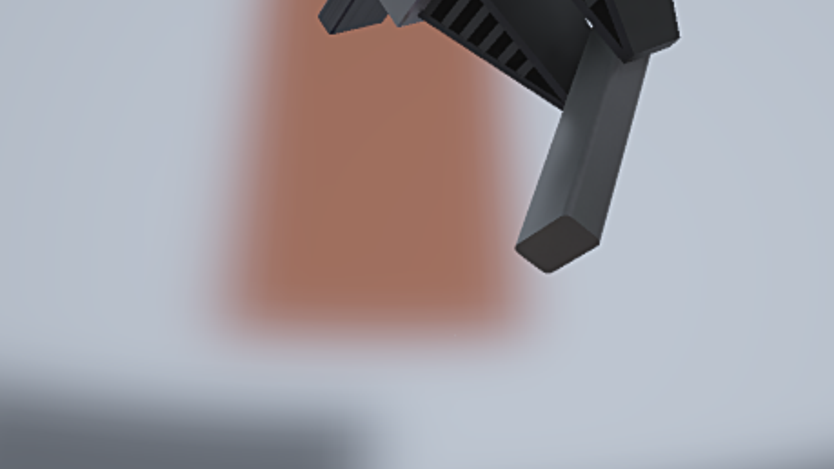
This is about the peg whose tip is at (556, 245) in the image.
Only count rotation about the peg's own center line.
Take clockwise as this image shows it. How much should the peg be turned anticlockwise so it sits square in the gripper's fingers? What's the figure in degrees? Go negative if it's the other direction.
5

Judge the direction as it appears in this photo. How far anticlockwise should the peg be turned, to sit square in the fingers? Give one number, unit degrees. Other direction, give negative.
5
